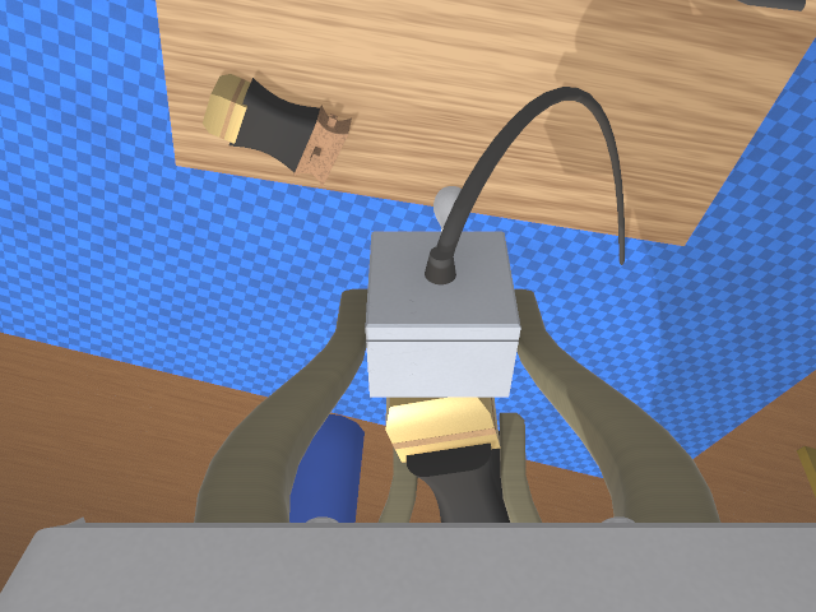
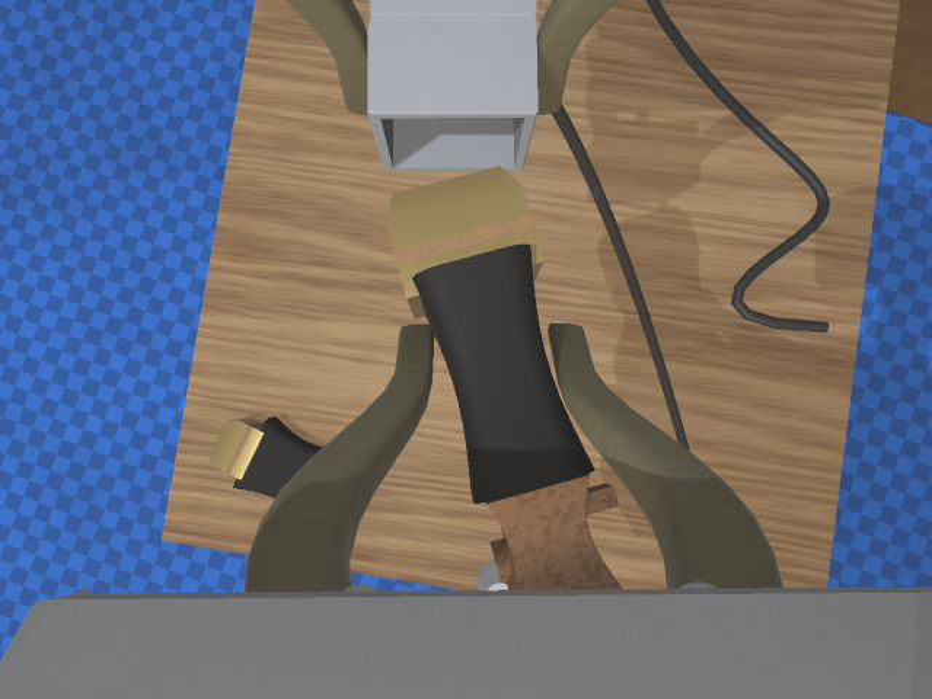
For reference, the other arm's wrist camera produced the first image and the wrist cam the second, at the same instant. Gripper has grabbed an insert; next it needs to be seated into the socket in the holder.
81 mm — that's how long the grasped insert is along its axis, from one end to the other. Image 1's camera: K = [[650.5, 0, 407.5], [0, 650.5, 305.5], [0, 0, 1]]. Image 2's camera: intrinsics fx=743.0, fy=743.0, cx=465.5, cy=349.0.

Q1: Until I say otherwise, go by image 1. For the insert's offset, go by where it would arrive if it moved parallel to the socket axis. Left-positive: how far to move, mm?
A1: -1.4 mm
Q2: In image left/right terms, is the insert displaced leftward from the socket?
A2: Yes
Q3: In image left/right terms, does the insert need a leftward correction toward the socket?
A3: No
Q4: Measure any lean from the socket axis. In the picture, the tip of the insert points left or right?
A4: left
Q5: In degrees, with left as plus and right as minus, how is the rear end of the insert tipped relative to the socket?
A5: -15°
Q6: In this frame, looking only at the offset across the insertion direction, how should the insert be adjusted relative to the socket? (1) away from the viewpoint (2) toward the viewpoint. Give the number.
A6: 2
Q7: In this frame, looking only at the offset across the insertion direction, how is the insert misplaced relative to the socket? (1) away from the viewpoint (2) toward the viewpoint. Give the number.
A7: 1
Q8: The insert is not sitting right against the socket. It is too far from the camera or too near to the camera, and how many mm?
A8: Too far from the camera, by 2.2 mm.
